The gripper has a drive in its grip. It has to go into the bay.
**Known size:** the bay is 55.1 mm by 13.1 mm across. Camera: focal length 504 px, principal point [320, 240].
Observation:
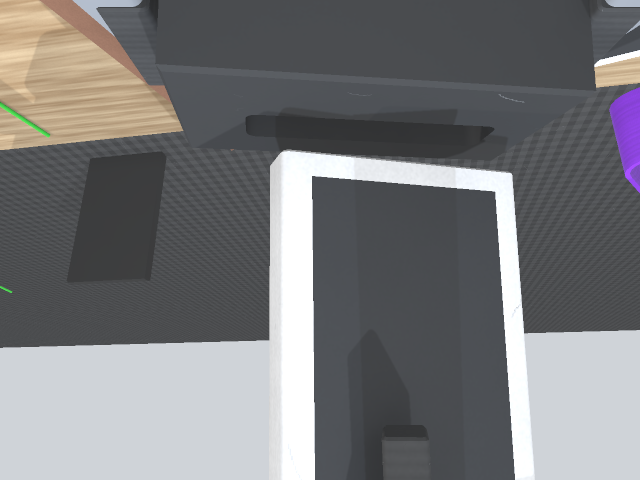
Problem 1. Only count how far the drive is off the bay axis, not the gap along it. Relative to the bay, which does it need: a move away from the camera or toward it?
away
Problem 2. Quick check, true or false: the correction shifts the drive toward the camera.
False
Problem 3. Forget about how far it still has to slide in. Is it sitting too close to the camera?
Yes
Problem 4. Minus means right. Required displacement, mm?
5.7 mm
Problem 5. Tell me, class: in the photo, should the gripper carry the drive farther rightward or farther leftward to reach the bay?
It should carry it farther leftward.
